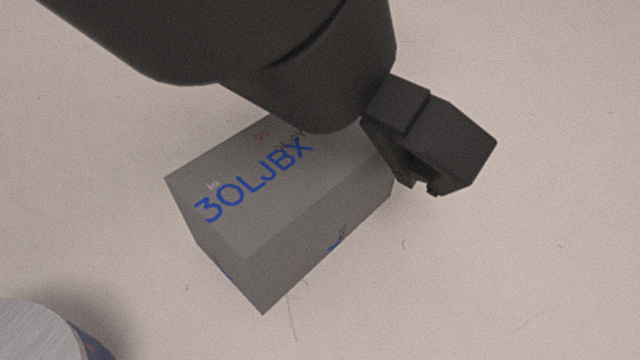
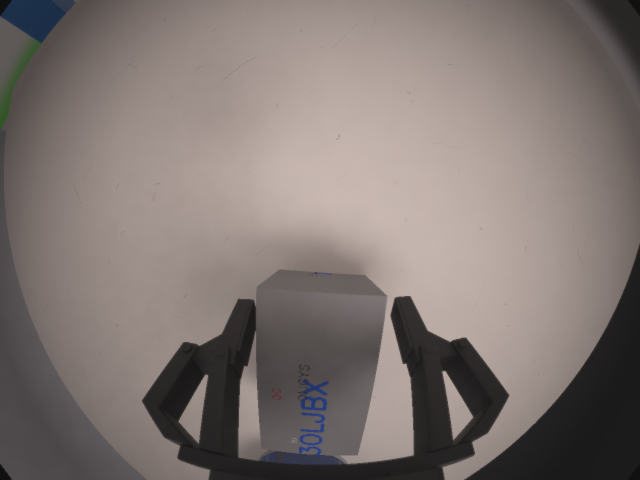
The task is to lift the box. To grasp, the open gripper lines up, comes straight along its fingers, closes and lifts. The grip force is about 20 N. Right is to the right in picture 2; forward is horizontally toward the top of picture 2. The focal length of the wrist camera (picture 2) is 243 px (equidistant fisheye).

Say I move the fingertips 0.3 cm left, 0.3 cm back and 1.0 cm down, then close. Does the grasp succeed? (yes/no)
yes

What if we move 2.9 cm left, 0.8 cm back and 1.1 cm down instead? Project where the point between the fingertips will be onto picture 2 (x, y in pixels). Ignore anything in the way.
(269, 316)

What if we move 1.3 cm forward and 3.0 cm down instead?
(324, 273)
